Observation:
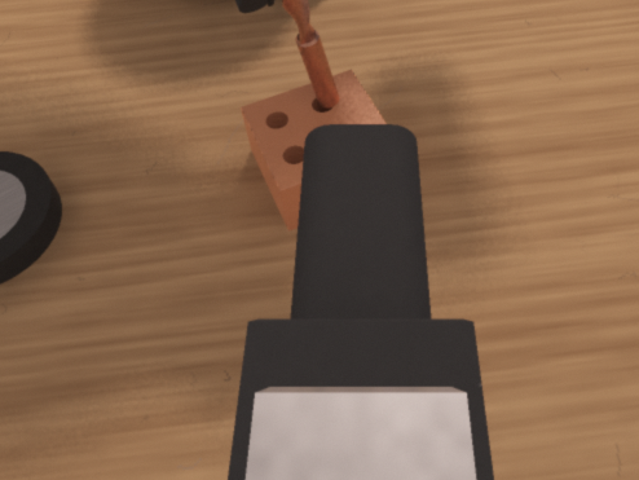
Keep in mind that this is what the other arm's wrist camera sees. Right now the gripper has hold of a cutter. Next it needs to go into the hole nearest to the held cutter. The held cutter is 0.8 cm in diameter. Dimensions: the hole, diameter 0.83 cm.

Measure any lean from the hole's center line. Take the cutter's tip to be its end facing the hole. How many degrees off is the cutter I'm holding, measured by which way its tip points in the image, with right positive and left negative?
8.5°

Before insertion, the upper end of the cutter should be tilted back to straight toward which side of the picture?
Right

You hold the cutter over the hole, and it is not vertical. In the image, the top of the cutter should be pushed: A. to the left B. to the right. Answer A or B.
B

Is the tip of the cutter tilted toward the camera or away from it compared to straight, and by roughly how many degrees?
Away from the camera, 3.6°

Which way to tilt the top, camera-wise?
Away from the camera.

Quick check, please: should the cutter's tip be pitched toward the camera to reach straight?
Yes

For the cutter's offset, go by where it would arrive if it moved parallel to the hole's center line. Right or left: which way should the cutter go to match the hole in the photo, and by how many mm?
Left, 2 mm
